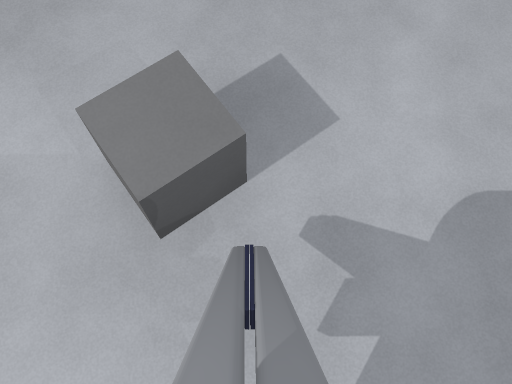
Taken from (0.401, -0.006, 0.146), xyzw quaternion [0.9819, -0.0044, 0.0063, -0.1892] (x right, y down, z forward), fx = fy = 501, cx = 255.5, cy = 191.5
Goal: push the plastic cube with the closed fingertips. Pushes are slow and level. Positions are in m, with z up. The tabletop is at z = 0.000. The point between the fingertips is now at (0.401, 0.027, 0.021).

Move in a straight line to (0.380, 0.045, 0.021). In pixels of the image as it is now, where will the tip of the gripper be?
(170, 188)

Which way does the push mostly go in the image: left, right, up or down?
left

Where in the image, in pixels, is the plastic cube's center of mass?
(169, 148)

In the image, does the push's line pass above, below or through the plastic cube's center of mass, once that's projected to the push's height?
Below it

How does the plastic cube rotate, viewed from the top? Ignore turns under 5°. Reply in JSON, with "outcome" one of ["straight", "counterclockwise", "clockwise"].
{"outcome": "clockwise"}

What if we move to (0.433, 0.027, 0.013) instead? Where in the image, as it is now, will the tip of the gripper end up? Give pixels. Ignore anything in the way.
(367, 260)

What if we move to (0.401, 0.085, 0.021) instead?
(248, 65)

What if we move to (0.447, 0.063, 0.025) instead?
(417, 121)

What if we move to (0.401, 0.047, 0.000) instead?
(249, 209)
